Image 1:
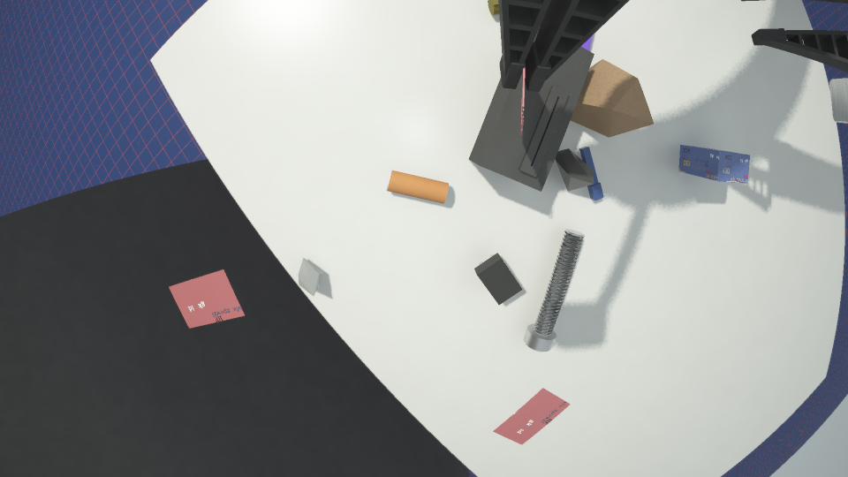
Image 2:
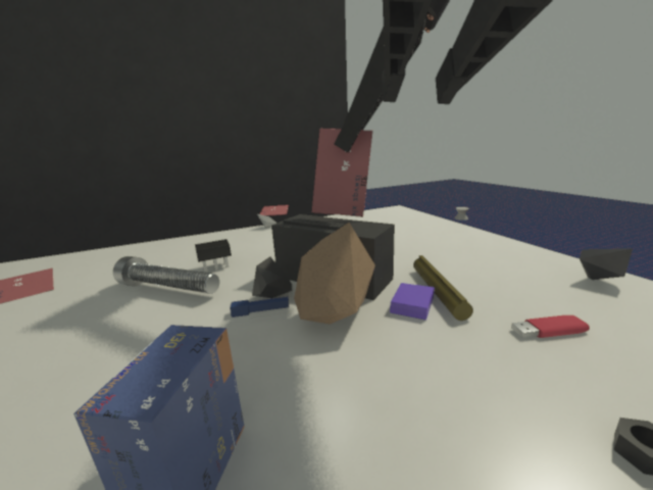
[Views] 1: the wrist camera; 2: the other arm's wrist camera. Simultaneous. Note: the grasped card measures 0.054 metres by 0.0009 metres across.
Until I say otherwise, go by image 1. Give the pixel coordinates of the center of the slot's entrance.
(545, 131)

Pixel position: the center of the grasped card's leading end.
(522, 98)

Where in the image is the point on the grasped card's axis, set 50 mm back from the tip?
(523, 81)

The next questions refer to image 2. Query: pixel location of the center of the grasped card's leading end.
(337, 214)

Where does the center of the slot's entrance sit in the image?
(312, 221)

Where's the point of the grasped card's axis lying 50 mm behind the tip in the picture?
(342, 165)

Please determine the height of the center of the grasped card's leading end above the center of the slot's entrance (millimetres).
2.6 mm

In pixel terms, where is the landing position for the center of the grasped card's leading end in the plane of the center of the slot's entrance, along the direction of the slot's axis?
(337, 217)

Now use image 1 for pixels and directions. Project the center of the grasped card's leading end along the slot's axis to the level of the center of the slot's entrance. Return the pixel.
(521, 98)

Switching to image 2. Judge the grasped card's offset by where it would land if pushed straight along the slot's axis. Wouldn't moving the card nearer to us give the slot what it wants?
Yes

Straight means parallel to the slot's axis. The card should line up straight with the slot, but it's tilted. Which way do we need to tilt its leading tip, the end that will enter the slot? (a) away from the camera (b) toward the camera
a

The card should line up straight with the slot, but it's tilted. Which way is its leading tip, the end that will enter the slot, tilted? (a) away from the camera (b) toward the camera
b

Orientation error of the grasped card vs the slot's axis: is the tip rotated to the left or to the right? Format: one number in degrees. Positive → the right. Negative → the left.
-9

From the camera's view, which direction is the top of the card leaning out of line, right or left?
Right

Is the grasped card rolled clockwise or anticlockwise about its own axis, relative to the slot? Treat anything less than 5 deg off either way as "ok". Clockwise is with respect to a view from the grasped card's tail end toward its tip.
Anticlockwise

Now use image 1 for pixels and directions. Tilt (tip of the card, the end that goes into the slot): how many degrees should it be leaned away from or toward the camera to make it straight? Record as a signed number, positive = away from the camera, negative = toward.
-15°

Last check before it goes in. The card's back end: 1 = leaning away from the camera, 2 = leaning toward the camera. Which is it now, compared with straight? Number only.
2

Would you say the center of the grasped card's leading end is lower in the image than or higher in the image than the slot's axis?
Higher
